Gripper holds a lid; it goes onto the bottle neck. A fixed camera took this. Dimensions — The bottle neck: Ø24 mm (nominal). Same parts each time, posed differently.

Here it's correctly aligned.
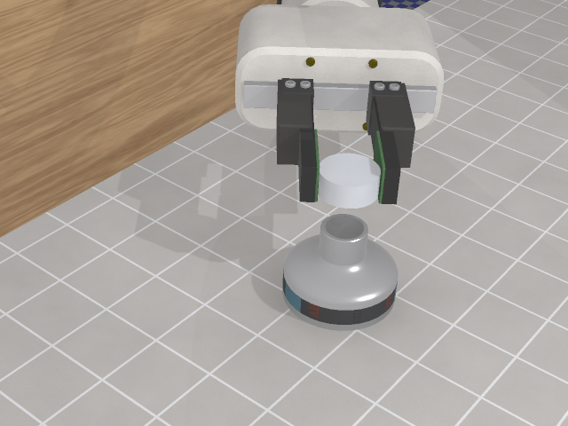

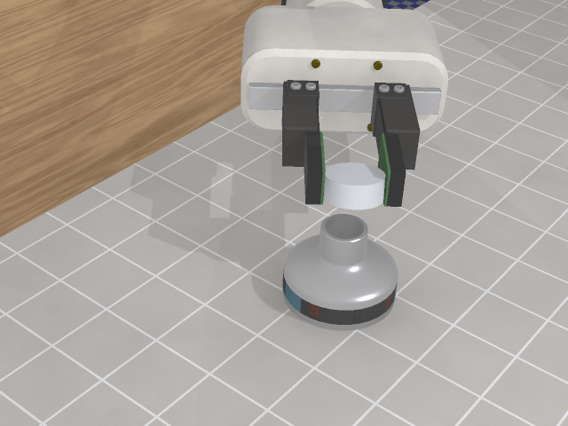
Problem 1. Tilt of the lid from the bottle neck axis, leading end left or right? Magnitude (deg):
Right, 1°
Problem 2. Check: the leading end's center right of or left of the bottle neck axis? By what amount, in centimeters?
Right, 0.3 cm
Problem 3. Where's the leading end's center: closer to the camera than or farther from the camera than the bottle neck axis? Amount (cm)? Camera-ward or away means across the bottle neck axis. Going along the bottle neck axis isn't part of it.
Farther, 0.1 cm
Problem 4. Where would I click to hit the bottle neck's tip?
[344, 227]
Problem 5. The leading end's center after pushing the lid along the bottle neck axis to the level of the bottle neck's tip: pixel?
[350, 226]
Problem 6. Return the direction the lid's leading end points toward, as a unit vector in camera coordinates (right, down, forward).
[-0.03, 0.91, 0.41]

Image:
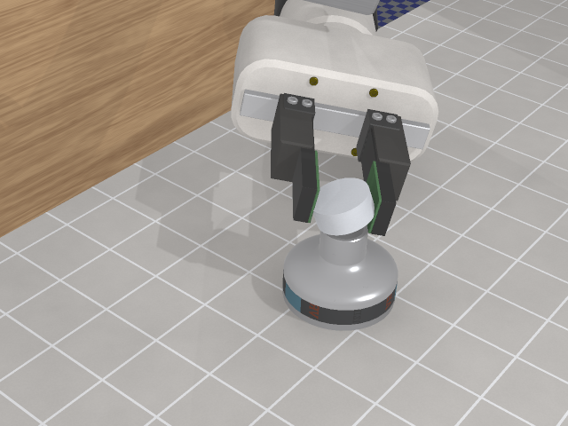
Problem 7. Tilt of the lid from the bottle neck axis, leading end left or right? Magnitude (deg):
Right, 19°
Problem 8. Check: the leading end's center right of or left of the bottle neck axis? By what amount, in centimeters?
0.0 cm
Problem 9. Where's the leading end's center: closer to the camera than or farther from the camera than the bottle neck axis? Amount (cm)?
Closer, 0.2 cm
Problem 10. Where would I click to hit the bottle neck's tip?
[344, 227]
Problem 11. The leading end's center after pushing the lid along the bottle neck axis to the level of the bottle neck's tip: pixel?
[345, 229]
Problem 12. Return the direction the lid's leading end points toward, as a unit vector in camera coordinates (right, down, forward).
[0.30, 0.78, 0.54]

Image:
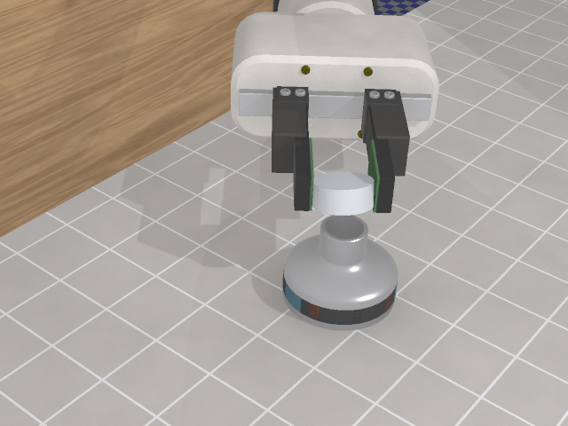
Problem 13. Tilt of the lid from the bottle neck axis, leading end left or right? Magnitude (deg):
Right, 5°
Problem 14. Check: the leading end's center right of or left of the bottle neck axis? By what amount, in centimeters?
Left, 0.2 cm
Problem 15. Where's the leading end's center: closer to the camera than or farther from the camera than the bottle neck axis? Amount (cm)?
Closer, 0.4 cm
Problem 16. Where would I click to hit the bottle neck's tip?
[344, 227]
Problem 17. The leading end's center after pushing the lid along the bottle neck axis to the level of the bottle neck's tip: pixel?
[340, 231]
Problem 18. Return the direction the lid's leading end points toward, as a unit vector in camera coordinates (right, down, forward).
[0.03, 0.94, 0.33]
